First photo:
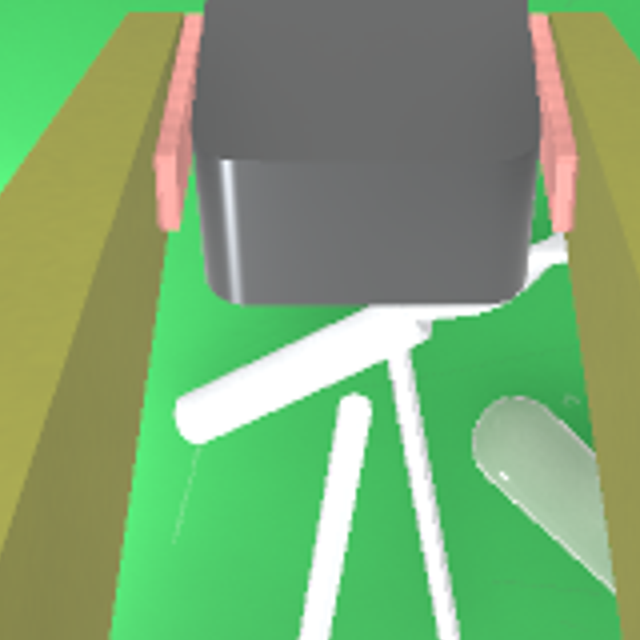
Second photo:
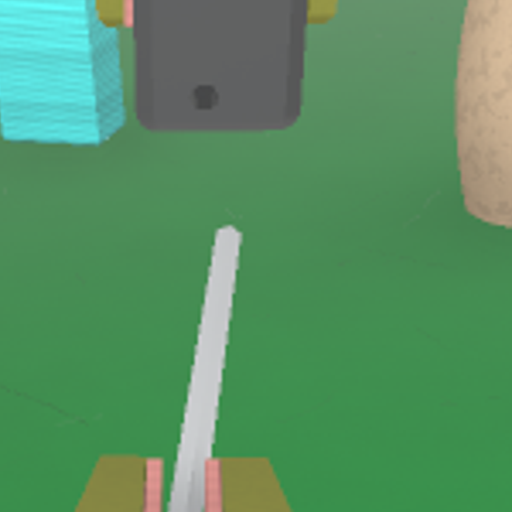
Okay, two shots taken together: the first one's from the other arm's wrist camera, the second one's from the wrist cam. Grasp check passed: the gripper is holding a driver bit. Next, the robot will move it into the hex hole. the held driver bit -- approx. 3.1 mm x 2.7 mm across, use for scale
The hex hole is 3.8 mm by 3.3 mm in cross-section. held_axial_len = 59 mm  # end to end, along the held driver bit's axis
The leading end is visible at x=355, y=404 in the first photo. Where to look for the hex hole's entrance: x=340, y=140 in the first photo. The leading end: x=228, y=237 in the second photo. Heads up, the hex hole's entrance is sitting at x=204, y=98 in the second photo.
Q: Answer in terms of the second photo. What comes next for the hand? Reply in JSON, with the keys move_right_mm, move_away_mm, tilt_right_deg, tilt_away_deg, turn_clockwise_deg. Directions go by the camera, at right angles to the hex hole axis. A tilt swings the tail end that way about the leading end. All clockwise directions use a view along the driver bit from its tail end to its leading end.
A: {"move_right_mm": -1.0, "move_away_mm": -0.6, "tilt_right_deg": 6, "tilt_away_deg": 7, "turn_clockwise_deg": 24}
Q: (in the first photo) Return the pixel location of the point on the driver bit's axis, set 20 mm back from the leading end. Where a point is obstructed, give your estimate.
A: x=330, y=546
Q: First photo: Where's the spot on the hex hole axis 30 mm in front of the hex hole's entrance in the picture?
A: x=344, y=382
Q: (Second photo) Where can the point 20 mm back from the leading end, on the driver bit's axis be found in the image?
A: x=214, y=323
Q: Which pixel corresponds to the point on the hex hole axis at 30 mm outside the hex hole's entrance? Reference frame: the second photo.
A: x=217, y=216
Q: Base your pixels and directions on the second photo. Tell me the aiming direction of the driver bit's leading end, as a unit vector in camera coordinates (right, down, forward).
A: [0.10, -0.52, 0.85]
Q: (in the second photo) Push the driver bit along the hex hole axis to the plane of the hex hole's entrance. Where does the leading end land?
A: x=212, y=101
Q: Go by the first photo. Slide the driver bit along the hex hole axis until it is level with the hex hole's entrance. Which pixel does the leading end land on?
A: x=354, y=136
